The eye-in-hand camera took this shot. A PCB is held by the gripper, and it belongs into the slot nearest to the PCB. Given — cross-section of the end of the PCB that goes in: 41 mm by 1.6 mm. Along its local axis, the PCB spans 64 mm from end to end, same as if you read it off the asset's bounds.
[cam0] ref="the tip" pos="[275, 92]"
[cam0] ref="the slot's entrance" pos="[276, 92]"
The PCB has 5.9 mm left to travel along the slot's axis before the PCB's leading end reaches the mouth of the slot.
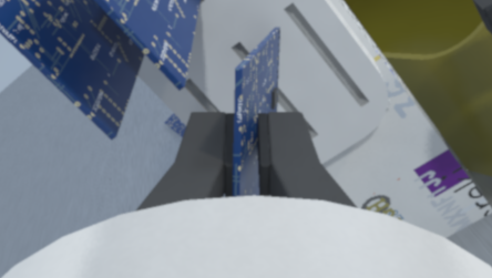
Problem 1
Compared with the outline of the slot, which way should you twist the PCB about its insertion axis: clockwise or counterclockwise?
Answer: Twist it counterclockwise.
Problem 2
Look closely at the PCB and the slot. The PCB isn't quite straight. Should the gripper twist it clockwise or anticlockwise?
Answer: anticlockwise
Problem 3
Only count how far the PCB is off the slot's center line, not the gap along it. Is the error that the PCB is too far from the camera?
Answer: No
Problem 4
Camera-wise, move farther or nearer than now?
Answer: Farther
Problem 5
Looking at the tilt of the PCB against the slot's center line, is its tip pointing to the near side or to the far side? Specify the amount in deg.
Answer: far side, 14.4°
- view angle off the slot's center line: 27.2°
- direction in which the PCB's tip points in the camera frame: [0.17, -0.27, 0.95]
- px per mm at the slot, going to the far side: 2.7
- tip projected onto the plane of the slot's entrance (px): [274, 84]
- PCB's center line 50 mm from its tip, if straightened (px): [285, 186]
